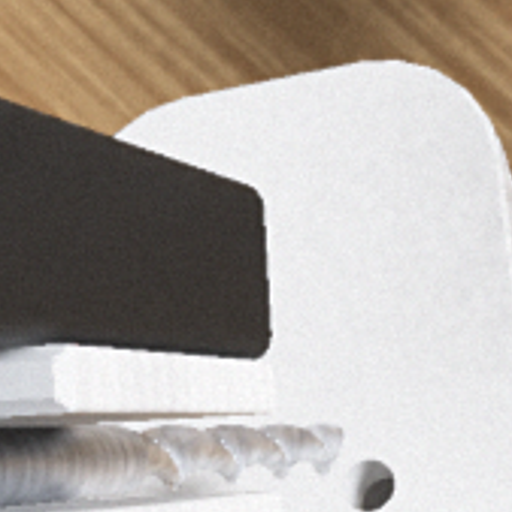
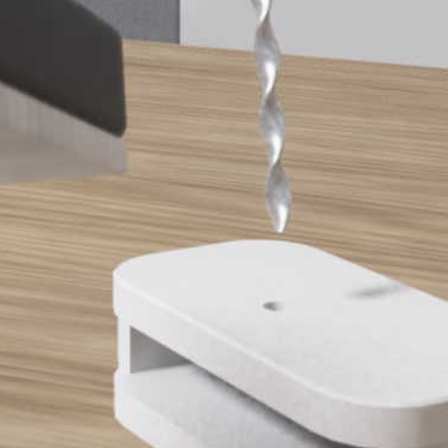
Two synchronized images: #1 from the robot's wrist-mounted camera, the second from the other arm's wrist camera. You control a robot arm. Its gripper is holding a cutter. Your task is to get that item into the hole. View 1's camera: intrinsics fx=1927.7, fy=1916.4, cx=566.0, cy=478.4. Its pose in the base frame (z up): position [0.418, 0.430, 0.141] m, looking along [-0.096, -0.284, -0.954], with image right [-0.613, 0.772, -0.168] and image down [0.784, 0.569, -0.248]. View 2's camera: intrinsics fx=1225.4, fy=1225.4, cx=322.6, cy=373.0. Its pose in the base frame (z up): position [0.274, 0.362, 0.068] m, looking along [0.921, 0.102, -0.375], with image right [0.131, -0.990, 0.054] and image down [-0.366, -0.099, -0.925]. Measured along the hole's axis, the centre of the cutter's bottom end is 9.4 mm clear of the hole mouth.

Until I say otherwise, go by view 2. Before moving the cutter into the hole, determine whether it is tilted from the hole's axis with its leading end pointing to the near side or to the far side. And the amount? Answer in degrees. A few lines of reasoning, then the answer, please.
If it were straight, the cutter would be seen about 74° from end-on
It's seen about 89° from end-on
Its tail end leans 89 - 74 = 15° to the far side, so its leading end points to the near side
=> near side, 15 degrees
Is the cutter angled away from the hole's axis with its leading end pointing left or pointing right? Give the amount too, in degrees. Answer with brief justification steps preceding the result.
Leading end at (281, 231)
20 mm back along its center line: (266, 59)
If it were straight, that would be at (288, 59)
The difference has a component of 21.8 px left
At about 8.75 px/mm, that's 21.8 / 8.75 = 2.5 mm
Its tail end leans asin(2.5 / 20) = 7° that way, so its leading end points right
=> right, 7 degrees
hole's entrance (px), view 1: (368, 485)
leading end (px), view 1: (328, 449)
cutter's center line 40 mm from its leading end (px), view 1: (44, 464)
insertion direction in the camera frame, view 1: [0.17, 0.25, 0.95]
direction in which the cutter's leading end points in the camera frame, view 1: [0.18, -0.03, 0.98]
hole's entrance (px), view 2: (277, 306)
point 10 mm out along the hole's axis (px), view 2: (281, 226)
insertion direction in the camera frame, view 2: [-0.05, 0.93, 0.38]
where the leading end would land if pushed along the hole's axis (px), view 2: (278, 306)
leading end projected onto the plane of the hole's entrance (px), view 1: (368, 485)
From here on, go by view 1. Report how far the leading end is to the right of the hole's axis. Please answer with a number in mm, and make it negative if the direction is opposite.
0.0
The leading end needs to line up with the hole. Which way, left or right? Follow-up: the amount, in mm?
0.0 mm
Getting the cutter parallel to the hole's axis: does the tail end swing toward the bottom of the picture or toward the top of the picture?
up
